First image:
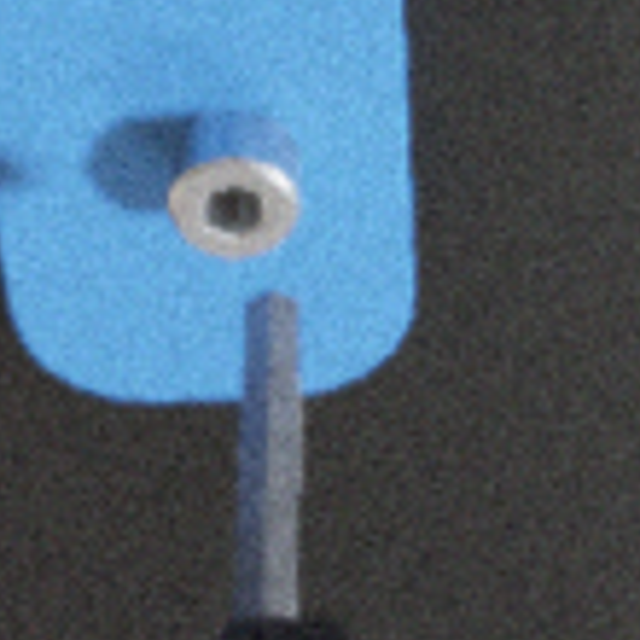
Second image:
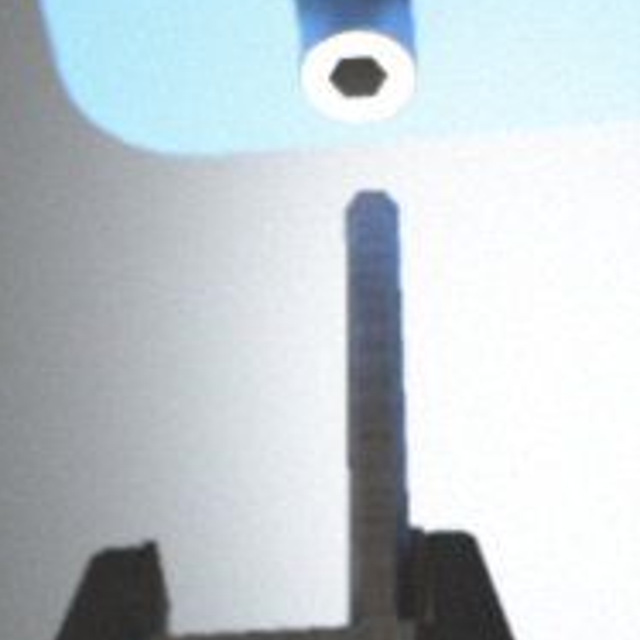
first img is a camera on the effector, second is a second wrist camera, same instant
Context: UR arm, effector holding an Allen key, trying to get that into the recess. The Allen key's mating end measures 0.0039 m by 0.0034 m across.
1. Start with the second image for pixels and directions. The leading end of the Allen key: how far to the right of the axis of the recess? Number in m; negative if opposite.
0.0008

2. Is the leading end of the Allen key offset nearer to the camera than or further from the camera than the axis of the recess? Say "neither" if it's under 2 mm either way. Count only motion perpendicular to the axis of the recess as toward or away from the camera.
further
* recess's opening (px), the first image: [233, 213]
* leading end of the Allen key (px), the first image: [273, 310]
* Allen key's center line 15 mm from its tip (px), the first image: [268, 482]
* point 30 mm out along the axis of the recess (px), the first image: [217, 548]
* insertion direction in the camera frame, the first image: [-0.03, -0.68, 0.73]
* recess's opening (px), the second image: [358, 77]
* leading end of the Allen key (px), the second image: [372, 204]
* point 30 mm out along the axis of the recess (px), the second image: [362, 385]
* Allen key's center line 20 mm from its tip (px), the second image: [376, 421]
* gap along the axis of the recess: 0.0105 m
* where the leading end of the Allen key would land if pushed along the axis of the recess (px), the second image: [370, 107]
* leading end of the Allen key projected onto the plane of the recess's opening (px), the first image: [276, 204]
